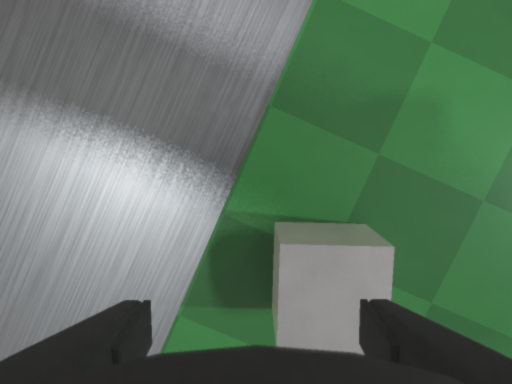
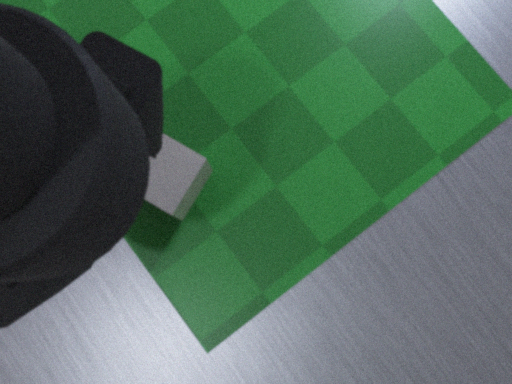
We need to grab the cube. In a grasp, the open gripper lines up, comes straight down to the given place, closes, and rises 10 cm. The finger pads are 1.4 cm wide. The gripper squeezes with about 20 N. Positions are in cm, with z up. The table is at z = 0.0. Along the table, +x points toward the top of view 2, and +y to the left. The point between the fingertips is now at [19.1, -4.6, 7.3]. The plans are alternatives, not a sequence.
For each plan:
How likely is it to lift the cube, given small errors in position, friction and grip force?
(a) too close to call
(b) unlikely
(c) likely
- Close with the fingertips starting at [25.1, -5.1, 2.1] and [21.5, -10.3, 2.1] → c
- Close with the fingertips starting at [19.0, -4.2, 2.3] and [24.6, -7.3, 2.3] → c
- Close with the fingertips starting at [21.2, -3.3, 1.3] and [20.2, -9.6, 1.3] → c
